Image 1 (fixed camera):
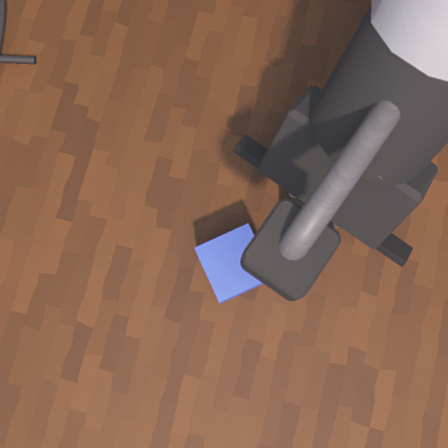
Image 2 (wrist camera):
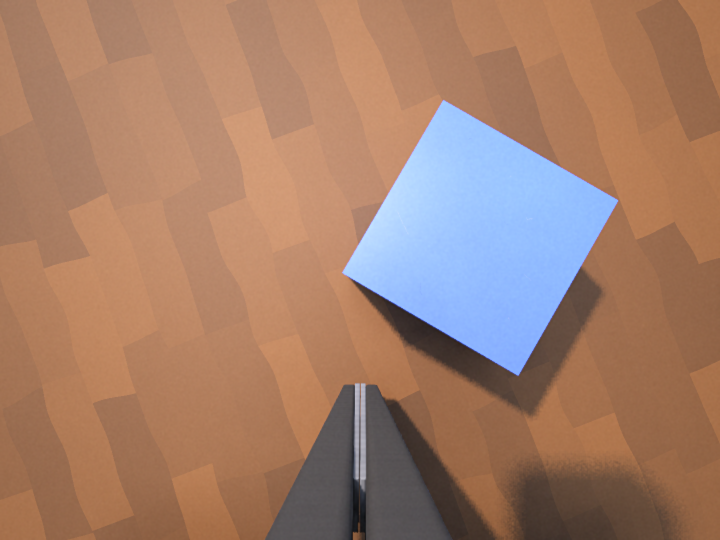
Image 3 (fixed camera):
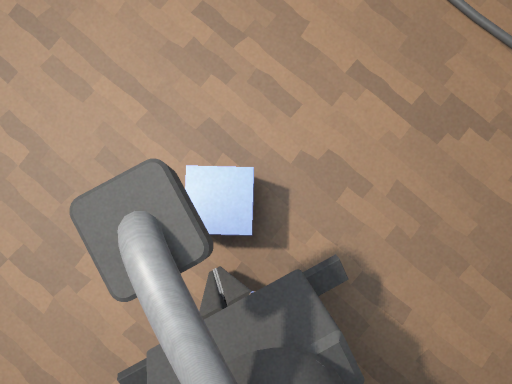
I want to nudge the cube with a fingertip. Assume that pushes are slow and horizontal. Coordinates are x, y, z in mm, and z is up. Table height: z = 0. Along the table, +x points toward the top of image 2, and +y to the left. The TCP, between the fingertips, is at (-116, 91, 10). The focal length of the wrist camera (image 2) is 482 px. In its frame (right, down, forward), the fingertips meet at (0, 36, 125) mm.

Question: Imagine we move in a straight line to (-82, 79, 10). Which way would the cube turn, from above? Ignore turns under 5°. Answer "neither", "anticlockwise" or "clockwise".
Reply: clockwise
